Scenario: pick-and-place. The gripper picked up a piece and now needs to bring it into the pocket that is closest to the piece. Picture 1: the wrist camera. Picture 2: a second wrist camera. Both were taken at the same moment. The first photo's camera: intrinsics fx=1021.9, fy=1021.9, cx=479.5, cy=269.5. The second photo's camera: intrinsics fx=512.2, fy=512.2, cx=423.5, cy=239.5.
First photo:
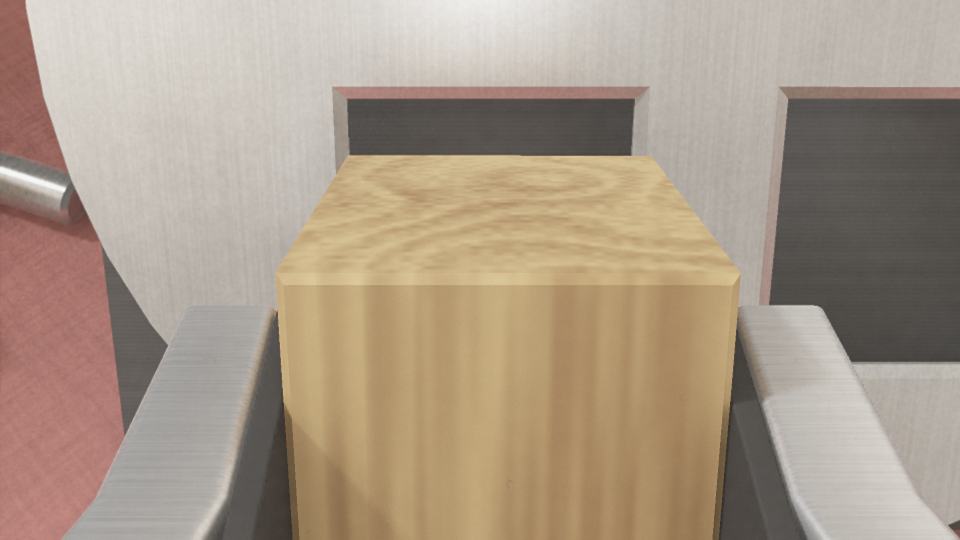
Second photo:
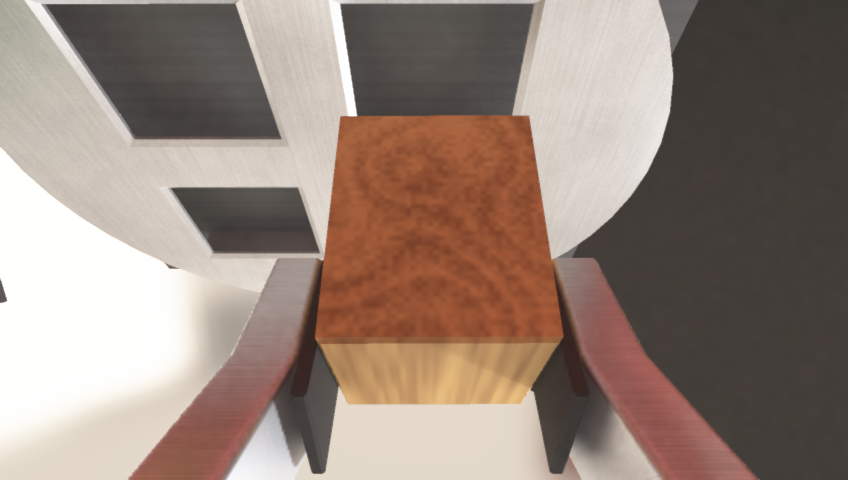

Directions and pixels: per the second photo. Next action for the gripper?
It's lined up and straight, so push it straight in.
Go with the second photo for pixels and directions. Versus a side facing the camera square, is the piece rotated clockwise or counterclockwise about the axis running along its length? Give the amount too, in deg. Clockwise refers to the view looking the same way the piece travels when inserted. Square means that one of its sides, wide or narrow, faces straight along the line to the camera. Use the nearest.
1.5° clockwise
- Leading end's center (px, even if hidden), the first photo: (498, 296)
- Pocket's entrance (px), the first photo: (490, 239)
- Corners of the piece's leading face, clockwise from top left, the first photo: (354, 160), (643, 160), (630, 422), (364, 421)
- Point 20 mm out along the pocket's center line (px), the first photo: (491, 279)
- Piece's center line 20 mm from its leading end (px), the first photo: (500, 355)
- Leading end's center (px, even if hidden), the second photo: (433, 173)
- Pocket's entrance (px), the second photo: (435, 84)
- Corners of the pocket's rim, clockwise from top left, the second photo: (338, 6), (535, 6), (507, 142), (359, 142)
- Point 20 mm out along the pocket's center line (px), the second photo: (436, 140)
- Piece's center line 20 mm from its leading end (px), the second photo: (434, 246)
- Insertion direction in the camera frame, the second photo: [0.00, -0.85, 0.53]
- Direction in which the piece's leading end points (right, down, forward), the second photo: [0.00, -0.85, 0.53]
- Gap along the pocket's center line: 29.4 mm
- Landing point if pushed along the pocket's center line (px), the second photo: (432, 86)
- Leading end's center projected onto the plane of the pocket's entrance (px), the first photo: (495, 234)
